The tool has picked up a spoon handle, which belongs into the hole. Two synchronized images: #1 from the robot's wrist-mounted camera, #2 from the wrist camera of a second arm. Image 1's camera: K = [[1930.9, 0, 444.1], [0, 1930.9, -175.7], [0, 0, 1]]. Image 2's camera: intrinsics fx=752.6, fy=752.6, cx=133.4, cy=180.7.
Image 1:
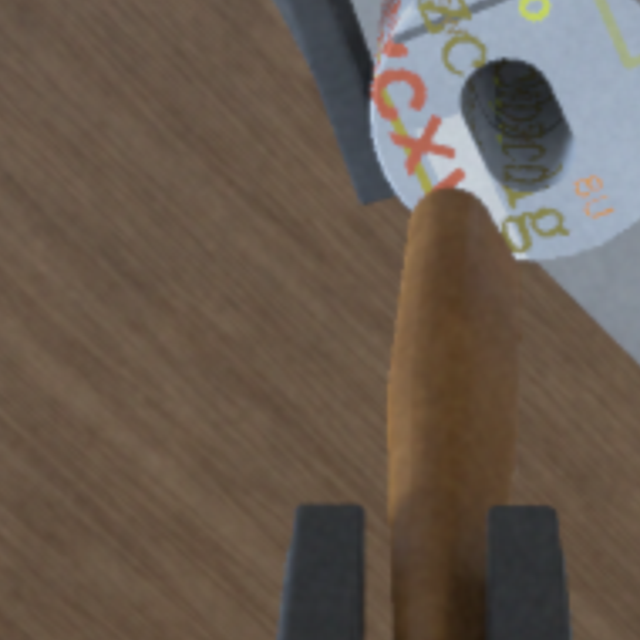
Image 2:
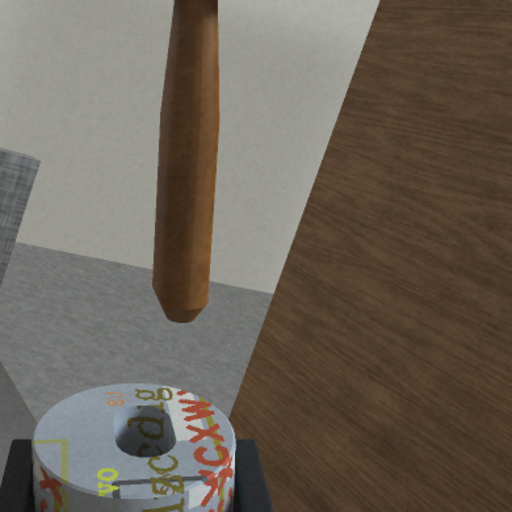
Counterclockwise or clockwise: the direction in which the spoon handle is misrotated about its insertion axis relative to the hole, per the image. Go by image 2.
counterclockwise
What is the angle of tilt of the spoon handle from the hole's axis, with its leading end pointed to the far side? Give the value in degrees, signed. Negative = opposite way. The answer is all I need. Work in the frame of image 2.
-0.5
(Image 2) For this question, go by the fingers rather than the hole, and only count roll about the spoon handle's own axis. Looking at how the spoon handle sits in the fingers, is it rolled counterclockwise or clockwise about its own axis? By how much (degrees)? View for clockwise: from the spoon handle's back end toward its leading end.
counterclockwise, 28.4°
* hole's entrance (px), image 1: (518, 125)
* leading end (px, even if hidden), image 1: (466, 231)
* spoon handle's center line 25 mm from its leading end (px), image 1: (457, 354)
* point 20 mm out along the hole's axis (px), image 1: (523, 198)
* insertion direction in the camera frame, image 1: [0.01, -0.27, 0.96]
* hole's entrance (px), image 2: (143, 430)
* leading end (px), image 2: (178, 312)
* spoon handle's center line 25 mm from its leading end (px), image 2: (185, 185)
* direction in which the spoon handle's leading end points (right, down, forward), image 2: [-0.04, 0.97, 0.22]
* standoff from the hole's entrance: 25 mm
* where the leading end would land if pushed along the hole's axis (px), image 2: (177, 431)
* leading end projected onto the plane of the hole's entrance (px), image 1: (466, 136)
